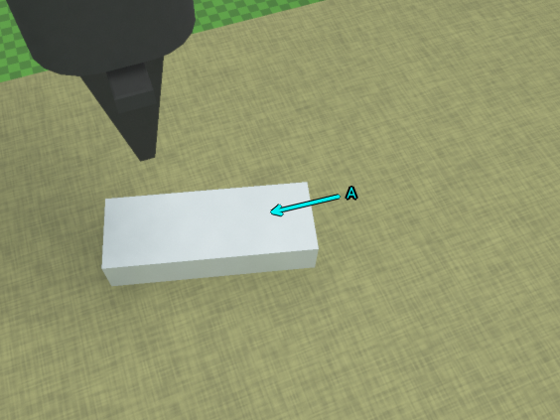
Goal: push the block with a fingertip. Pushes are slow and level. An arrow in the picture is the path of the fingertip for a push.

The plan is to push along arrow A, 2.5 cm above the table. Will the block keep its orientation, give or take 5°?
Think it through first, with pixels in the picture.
The push goes from (338, 196) to (272, 212).
In the picture, it goes mostly left.
The center of mass is at (210, 233). Projected to the push's height, it's at (209, 227).
The push's line passes through the center of mass.
Pushing left, through the center of mass, slides it with almost no turn.
Answer: Yes.
